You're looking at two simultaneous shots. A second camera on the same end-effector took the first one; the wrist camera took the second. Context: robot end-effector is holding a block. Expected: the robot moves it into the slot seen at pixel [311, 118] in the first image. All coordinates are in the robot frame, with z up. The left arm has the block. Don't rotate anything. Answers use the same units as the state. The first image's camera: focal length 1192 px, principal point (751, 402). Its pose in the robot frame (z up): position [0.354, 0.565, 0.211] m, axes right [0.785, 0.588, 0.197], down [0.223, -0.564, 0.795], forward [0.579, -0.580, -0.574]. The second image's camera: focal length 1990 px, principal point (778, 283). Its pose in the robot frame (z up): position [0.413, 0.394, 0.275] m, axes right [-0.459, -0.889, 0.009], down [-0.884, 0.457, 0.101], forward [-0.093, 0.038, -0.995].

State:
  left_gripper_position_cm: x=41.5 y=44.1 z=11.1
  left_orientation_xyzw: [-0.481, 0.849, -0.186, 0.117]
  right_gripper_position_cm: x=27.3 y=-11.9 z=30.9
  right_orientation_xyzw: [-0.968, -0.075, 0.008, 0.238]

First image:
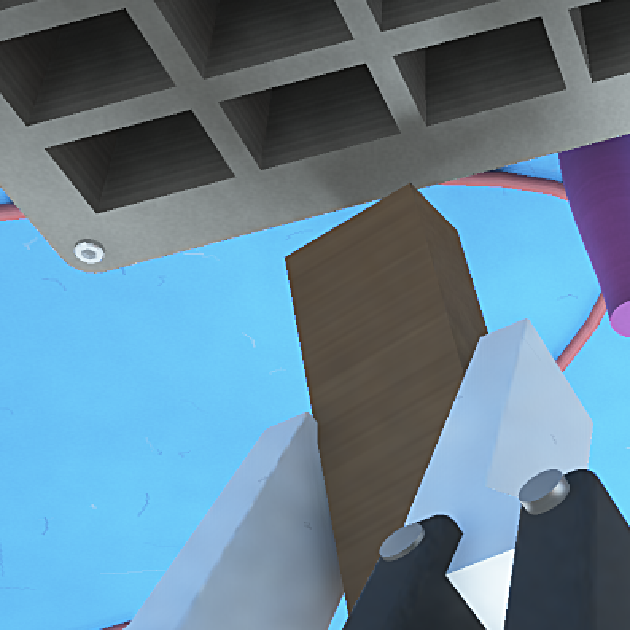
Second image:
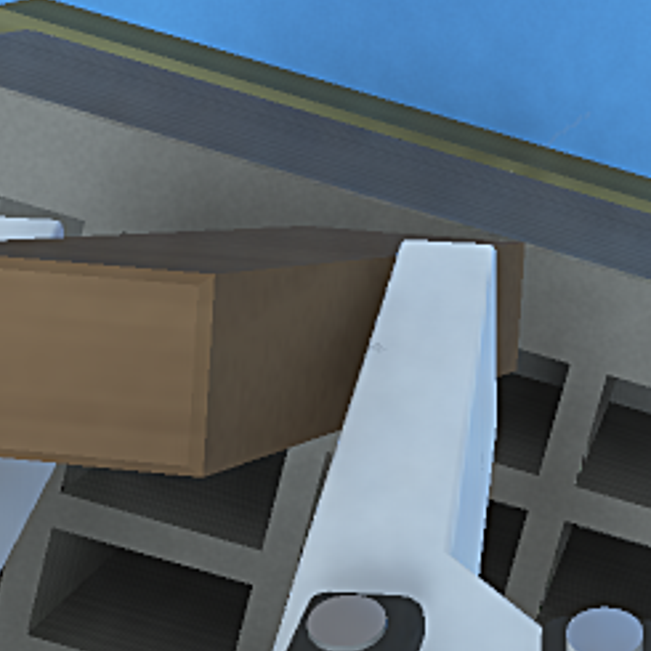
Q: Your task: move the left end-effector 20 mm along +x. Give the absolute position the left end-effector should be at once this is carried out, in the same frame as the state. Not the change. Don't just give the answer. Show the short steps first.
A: Now at x=41.5 y=44.1 z=11.1
Move by x=2.0 y=0.0 z=0.0
x: 41.5 + 2.0 = 43.5
y: 44.1 + 0.0 = 44.1
z: 11.1 + 0.0 = 11.1
=> x=43.5 y=44.1 z=11.1

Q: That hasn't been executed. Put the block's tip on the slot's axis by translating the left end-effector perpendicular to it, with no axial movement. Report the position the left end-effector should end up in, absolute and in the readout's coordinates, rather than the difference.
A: x=40.2 y=44.7 z=11.0
